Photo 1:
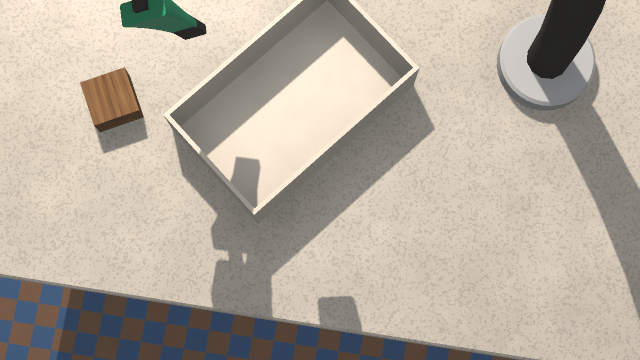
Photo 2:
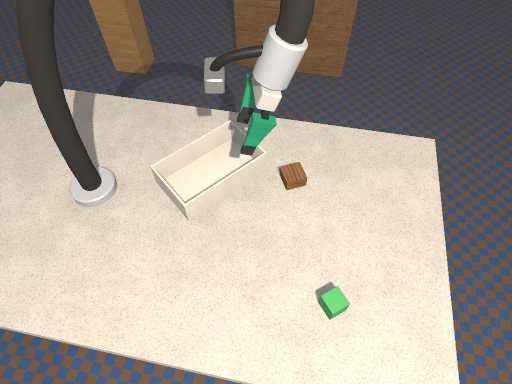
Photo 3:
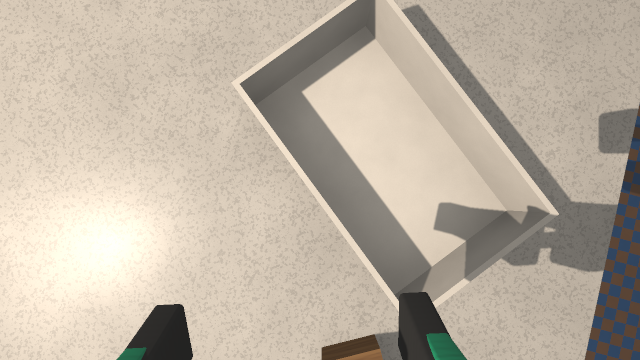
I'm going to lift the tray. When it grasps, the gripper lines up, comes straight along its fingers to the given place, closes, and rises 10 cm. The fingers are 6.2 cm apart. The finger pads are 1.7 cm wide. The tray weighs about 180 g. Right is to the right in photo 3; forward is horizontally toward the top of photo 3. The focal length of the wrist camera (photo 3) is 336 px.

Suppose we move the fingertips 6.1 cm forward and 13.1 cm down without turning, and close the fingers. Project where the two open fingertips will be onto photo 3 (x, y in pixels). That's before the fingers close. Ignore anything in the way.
[265, 167] and [354, 163]

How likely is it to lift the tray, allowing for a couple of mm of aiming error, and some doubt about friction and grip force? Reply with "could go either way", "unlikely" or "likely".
likely
